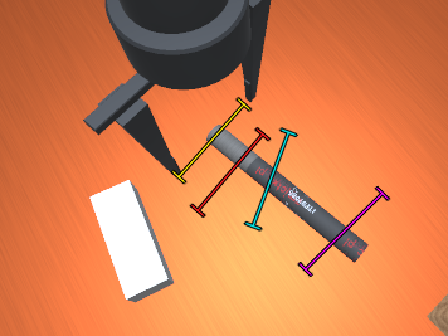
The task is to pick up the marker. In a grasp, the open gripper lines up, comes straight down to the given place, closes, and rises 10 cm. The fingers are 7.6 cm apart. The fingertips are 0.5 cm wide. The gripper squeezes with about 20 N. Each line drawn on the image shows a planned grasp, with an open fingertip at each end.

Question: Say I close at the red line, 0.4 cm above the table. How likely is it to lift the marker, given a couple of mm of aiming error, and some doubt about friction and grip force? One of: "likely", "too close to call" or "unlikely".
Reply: likely
